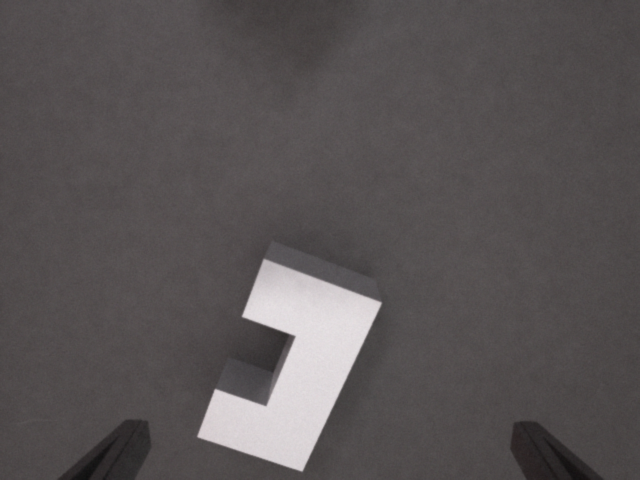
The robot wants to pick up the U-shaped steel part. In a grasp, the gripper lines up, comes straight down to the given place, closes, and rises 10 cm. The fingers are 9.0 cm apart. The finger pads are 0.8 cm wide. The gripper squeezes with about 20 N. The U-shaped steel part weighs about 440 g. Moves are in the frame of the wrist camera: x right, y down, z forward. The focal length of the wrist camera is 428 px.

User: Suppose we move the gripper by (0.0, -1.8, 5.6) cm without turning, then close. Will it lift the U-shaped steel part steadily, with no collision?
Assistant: Yes.

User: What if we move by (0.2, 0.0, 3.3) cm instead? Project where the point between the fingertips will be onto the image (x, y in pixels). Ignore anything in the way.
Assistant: (332, 388)

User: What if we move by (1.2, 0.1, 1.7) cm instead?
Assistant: (370, 411)

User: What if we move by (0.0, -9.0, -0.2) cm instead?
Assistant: (330, 68)
